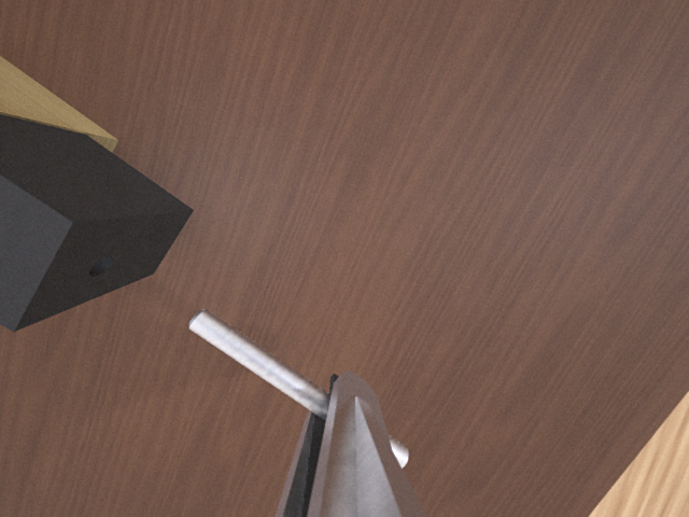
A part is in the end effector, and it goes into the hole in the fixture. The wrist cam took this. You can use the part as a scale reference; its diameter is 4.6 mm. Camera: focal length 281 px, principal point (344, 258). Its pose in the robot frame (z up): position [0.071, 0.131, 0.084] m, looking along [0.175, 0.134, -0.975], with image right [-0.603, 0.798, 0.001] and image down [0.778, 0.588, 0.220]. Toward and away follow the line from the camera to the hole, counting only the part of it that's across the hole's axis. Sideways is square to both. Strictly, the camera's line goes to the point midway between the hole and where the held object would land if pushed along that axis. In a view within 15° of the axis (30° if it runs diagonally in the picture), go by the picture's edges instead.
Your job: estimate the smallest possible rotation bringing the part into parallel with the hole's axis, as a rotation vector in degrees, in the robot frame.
[-1, 0, 1]
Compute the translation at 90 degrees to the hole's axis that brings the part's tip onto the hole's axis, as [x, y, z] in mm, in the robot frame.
[3.0, 0.0, -1.8]
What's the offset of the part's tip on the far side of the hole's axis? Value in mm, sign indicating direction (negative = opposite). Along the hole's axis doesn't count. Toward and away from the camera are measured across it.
-3
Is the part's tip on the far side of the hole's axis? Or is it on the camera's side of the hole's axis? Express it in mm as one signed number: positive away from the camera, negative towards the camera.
-3
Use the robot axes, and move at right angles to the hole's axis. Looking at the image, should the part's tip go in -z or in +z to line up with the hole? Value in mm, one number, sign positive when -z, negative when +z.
2
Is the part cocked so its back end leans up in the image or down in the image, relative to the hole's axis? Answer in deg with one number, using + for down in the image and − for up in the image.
1
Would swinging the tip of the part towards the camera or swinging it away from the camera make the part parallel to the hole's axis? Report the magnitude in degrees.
towards, 1°
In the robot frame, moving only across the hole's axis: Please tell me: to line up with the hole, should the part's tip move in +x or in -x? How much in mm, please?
+x, 3 mm
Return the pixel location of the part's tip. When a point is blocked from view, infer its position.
(195, 316)
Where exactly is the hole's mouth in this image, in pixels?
(101, 266)
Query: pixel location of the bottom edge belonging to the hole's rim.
(90, 276)
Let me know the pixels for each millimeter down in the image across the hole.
6.1
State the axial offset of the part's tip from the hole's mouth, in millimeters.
20 mm
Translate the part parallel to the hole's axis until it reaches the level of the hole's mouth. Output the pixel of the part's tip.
(101, 255)
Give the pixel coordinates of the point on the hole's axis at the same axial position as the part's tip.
(192, 324)
